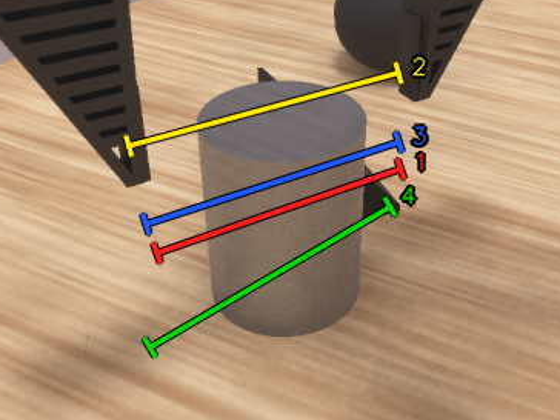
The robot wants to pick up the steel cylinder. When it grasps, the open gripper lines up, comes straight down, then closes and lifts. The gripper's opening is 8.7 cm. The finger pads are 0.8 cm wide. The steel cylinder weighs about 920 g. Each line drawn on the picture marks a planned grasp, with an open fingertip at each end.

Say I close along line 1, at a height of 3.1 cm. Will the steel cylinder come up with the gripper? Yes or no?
Yes
